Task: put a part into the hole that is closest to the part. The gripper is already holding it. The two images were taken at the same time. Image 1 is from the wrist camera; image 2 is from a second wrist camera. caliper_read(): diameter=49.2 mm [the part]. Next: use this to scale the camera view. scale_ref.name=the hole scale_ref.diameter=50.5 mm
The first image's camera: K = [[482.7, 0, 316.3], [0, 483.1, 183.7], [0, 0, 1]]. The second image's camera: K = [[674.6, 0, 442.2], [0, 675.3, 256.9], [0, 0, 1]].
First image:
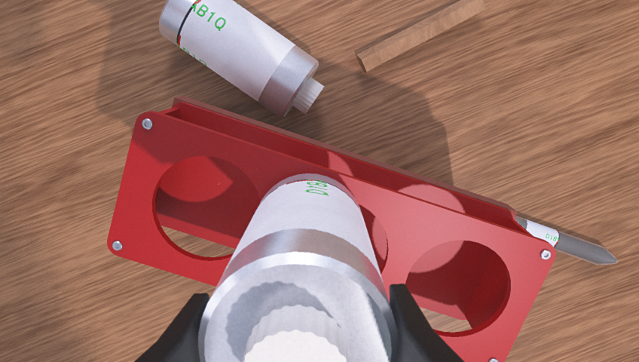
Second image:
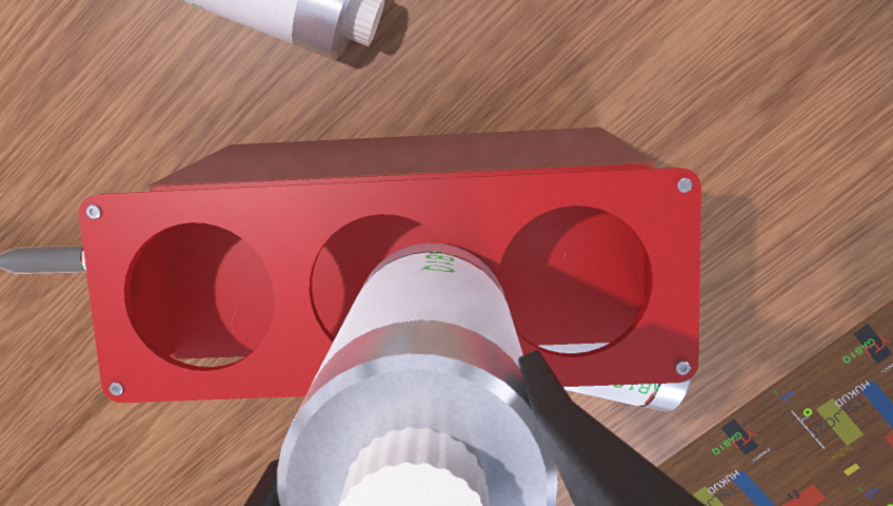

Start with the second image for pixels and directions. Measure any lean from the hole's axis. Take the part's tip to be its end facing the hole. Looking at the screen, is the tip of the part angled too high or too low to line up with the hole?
Too high
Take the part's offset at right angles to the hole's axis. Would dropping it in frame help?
No
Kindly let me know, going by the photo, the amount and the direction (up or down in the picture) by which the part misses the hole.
Down, 7.9 mm
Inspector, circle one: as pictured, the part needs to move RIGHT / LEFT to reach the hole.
Left
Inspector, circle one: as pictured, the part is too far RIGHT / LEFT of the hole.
Right
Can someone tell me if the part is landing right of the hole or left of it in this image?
It's landing right of it.
